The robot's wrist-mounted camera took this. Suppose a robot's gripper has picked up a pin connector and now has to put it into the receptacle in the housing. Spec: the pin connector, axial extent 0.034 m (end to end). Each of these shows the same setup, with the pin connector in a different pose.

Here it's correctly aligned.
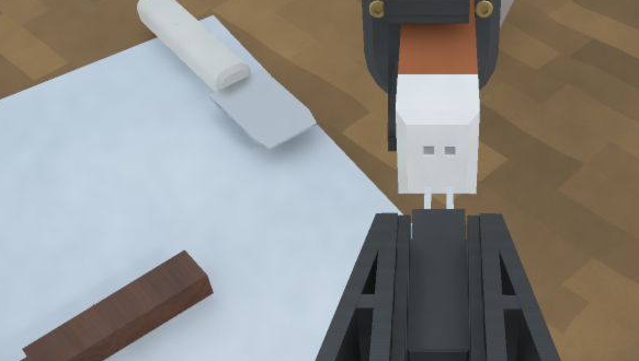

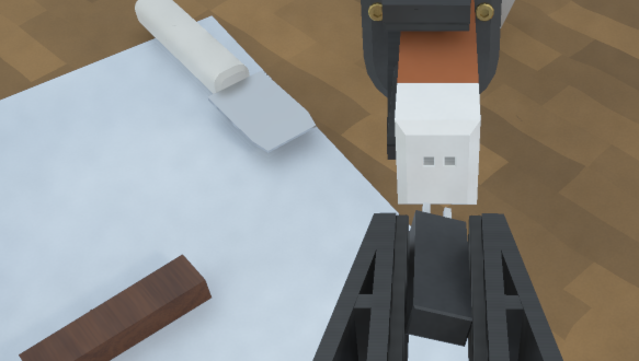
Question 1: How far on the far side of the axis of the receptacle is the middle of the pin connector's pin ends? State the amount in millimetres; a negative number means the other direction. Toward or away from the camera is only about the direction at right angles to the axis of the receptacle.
4.0
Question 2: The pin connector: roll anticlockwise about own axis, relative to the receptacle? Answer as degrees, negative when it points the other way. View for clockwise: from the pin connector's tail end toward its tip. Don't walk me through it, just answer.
-15
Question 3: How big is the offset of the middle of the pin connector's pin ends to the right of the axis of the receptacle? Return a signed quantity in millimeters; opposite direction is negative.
-0.4
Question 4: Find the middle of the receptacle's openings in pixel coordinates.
[439, 161]
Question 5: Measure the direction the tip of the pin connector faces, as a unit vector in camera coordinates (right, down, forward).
[0.00, -0.44, 0.90]

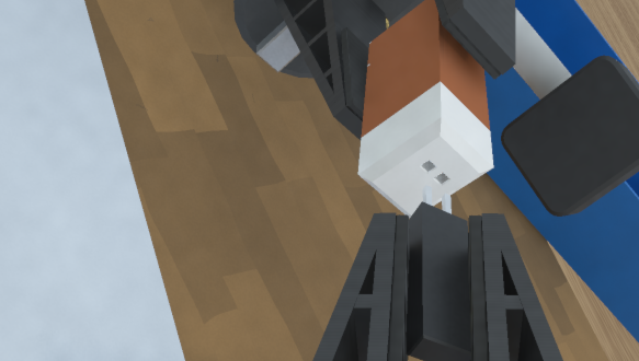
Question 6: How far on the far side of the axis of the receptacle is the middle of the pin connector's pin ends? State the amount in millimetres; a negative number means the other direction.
-1.4
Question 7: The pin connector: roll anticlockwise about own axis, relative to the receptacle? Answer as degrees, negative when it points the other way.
20
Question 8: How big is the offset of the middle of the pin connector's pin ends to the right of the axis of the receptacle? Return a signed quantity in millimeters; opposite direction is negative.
0.2
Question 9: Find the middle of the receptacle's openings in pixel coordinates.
[435, 173]
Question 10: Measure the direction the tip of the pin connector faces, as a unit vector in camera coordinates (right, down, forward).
[-0.01, -0.64, 0.77]

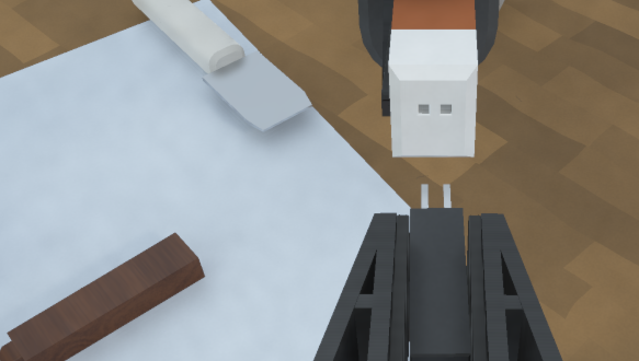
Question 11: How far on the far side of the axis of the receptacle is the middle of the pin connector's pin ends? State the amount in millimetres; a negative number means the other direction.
9.3
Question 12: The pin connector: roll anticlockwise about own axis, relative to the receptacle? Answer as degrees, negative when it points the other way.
0
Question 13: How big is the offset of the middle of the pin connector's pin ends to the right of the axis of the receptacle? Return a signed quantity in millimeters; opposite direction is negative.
0.3
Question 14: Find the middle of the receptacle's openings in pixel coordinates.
[434, 109]
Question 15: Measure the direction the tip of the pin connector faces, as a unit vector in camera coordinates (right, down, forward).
[-0.01, -0.71, 0.71]
